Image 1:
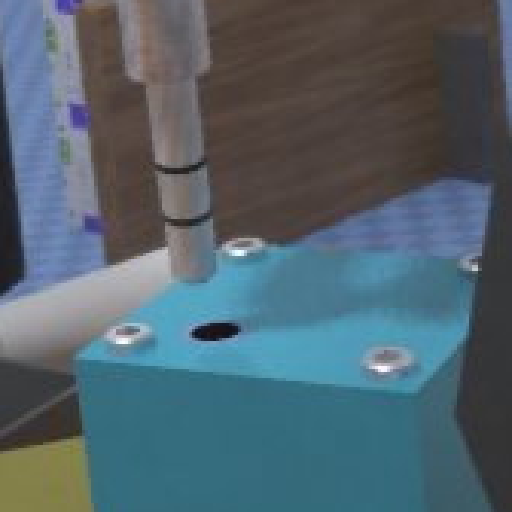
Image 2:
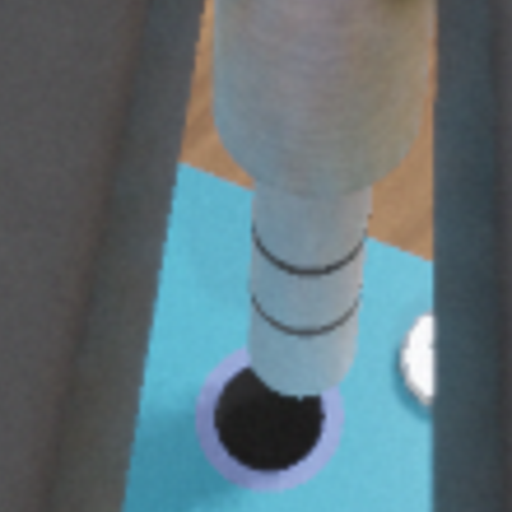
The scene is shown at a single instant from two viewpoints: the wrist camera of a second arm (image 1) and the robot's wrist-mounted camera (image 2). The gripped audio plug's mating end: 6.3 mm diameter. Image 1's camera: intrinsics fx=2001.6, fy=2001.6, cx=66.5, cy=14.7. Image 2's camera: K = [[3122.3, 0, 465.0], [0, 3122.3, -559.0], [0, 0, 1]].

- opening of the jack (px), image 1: [215, 332]
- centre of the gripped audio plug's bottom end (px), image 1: [195, 277]
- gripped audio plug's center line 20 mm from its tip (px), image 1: [177, 139]
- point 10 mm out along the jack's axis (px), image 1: [207, 261]
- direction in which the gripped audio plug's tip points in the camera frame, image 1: [0.14, 0.93, 0.33]
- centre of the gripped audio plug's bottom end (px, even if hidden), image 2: [301, 351]
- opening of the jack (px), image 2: [269, 416]
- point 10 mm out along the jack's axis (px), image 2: [273, 368]
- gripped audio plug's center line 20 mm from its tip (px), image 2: [311, 192]
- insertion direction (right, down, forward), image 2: [-0.08, 0.54, 0.84]
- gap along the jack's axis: 8.3 mm
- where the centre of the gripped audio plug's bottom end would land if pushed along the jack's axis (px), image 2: [296, 392]
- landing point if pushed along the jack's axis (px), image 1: [202, 336]
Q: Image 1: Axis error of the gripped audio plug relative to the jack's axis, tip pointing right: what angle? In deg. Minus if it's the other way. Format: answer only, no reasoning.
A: 1
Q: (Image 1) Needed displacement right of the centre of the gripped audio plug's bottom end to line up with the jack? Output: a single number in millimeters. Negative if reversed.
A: 1.8
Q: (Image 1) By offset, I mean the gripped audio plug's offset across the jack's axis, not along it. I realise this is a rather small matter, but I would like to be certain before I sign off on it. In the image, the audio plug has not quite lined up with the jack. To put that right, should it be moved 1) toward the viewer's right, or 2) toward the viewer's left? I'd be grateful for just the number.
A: 1
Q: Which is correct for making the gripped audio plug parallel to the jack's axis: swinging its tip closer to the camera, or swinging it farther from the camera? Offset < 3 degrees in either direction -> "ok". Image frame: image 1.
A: closer
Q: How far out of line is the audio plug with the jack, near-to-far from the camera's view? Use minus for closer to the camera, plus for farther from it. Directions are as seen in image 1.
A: -1.2 mm
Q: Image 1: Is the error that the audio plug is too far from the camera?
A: No
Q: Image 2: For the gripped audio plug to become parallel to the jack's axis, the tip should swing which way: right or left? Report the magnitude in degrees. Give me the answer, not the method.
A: 1 degree left
